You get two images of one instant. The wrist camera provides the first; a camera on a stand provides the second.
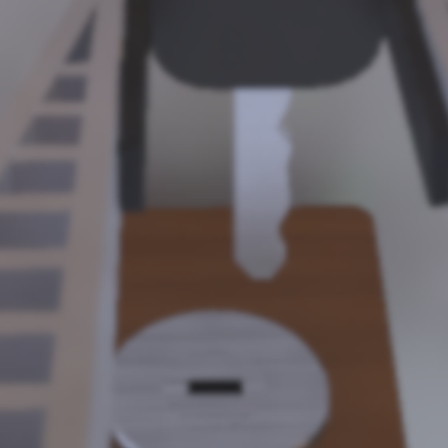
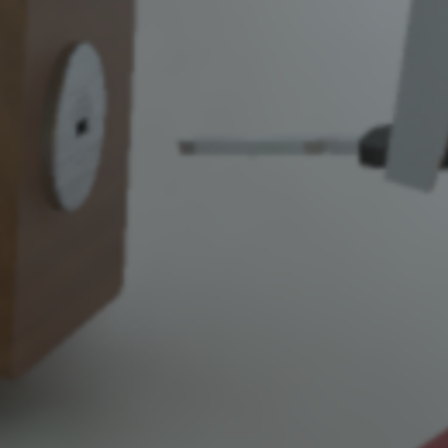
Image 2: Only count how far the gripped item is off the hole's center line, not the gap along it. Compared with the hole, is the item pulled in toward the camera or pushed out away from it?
Pulled in
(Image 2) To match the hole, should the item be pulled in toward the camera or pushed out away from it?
Pushed out
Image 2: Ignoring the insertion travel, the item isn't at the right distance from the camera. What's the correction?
Move it farther from the camera.
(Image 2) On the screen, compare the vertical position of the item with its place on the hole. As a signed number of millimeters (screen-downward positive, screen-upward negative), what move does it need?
-1.2 mm
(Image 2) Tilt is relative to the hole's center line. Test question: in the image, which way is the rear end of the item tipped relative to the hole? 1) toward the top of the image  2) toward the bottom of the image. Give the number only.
1
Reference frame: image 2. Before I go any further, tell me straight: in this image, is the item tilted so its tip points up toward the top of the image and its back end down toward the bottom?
No
